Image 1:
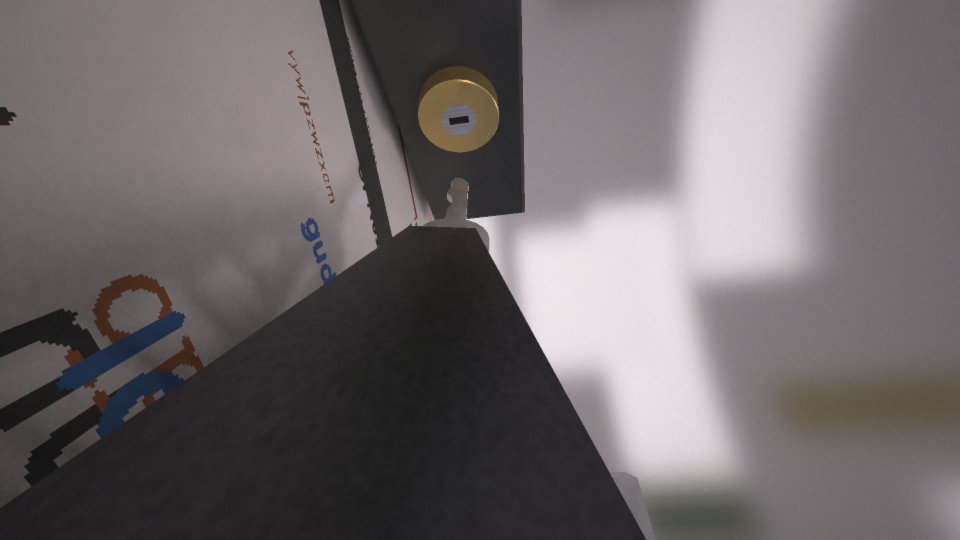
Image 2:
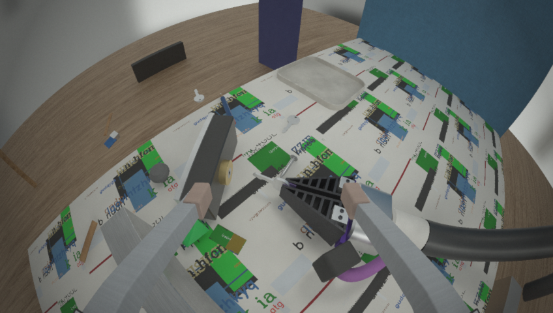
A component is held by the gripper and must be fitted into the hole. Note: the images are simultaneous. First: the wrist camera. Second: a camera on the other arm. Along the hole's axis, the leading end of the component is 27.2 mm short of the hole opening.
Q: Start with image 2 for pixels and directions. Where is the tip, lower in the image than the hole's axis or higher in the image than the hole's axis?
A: Higher

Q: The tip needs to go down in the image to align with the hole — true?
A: Yes

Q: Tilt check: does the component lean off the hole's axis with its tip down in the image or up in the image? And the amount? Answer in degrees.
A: Up, 14 degrees

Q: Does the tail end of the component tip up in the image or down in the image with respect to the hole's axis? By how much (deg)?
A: Down, 14 degrees

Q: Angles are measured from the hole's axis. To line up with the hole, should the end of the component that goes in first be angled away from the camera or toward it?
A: toward

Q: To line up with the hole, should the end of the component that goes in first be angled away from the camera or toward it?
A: toward

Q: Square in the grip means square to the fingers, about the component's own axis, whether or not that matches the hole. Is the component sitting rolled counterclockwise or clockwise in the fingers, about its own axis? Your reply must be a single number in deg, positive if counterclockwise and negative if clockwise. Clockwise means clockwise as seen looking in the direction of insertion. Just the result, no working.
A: 0

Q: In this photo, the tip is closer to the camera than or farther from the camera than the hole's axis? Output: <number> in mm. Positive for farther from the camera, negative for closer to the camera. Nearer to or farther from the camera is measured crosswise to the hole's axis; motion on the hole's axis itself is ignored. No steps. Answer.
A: 2.7

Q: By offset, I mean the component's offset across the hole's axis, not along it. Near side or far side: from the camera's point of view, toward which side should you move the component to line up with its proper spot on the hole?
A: Near side

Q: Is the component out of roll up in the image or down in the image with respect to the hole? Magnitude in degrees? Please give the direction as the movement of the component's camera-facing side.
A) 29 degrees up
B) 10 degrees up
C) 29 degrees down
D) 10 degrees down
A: B

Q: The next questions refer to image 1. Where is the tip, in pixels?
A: [458, 181]

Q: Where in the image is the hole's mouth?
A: [458, 120]

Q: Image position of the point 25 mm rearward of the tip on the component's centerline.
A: [453, 224]

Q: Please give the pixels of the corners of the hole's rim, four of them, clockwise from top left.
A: [448, 118], [468, 115], [469, 122], [450, 125]

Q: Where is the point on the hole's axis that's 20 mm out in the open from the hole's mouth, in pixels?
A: [459, 157]

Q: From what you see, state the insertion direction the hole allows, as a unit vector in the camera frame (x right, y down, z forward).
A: [-0.04, -0.86, 0.51]

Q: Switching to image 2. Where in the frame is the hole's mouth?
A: [229, 172]

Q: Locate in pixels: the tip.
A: [253, 173]

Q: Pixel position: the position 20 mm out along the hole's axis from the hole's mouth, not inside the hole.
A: [246, 175]

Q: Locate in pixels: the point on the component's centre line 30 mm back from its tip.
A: [277, 183]

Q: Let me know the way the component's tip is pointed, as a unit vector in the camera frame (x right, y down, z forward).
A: [-0.92, -0.35, 0.18]

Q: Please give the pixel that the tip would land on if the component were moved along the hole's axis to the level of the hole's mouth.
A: [230, 170]

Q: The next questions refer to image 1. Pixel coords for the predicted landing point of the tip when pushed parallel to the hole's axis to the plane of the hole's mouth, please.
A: [457, 128]
